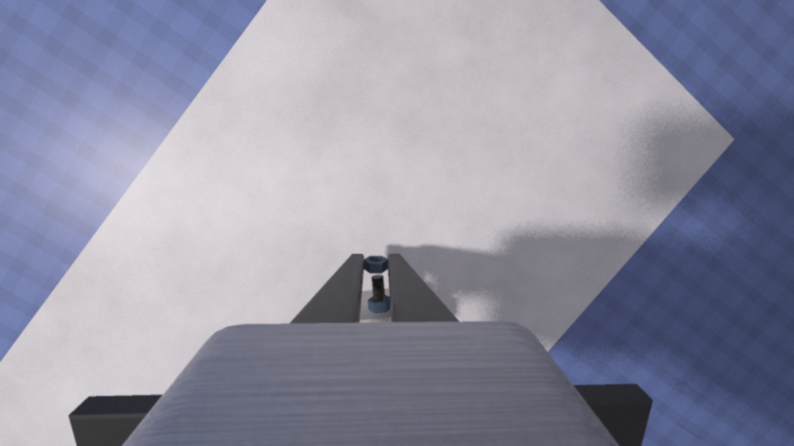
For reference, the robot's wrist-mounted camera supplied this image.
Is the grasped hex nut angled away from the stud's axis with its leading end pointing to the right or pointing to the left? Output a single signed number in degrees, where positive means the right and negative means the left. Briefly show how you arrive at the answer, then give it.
Leading end at [375, 269]
10 mm back along its center line: [375, 249]
If it were straight, that would be at [373, 248]
The difference has a component of 2.1 px to the right
At about 2.23 px/mm, that's 2.1 / 2.23 = 0.9 mm
Its tail end leans asin(0.9 / 10) = 5° that way, so its leading end points to the left
So: -5

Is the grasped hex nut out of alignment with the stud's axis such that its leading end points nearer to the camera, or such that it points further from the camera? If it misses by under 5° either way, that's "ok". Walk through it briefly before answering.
If it were straight, the grasped hex nut would be seen about 74° from end-on
It's seen about 67° from end-on
Its tail end leans 74 - 67 = 7° nearer to the camera, so its leading end points further from the camera
So: Further

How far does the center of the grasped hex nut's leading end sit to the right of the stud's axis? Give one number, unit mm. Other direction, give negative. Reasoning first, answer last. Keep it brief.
Leading end at [375, 269], stud at [377, 276]
Gap along the axis ≈ 3.2 mm
Pushed straight on, it lands at [376, 276]
Its miss has a component of 0.8 px to the left
Scale that way ≈ 2.19 px/mm
Offset = 0.8 / 2.19 = 0.4 mm
So: -0.4
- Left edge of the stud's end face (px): [370, 277]
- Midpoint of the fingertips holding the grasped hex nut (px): [375, 261]
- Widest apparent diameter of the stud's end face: 13 px
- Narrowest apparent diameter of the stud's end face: 4 px
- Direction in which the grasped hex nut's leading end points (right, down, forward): [-0.02, 0.96, 0.26]
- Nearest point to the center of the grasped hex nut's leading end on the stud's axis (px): [376, 269]
